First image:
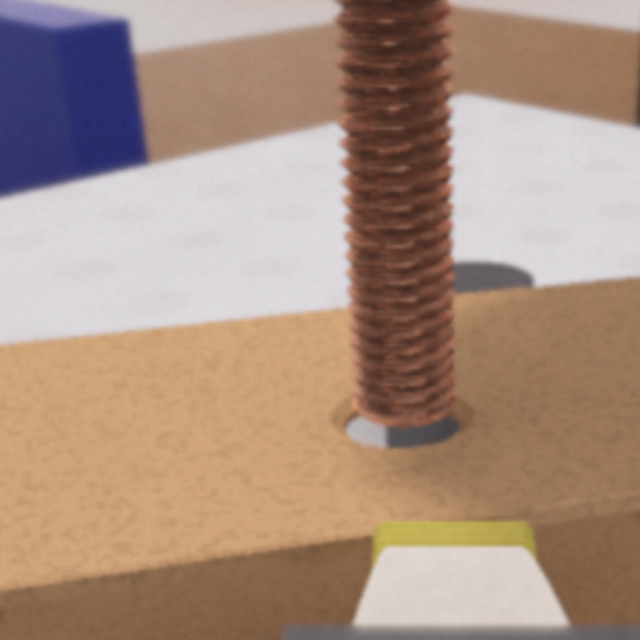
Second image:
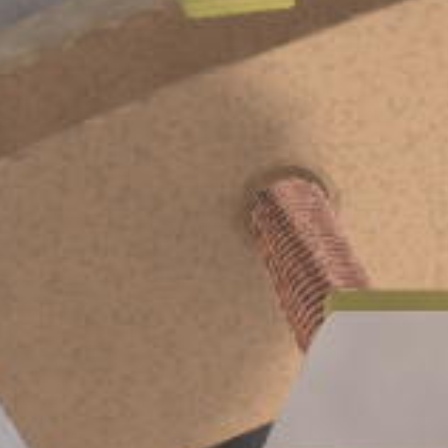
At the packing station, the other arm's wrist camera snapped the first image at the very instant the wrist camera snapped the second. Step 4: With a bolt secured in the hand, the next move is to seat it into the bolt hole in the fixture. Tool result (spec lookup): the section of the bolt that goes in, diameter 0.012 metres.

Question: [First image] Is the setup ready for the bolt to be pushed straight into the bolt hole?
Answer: Yes. It's lined up and straight, so push it straight in.
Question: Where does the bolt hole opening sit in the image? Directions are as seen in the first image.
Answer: (402, 415)
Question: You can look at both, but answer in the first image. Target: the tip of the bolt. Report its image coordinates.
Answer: (403, 405)
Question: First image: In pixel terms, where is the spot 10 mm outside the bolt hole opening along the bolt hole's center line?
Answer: (400, 333)
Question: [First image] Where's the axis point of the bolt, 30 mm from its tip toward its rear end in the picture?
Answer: (396, 134)
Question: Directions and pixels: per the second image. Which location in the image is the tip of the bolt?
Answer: (287, 212)
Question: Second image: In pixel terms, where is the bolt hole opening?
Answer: (287, 210)
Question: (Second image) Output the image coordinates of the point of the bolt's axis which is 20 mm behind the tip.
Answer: (319, 280)
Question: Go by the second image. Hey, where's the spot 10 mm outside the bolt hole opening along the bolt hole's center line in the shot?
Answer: (302, 241)
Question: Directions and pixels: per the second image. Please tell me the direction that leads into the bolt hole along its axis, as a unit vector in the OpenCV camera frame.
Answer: [-0.28, -0.60, 0.75]
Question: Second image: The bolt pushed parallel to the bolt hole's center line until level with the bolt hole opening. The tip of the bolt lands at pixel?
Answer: (286, 208)
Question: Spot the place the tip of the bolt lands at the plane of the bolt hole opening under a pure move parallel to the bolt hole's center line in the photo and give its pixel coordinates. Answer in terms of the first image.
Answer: (403, 416)
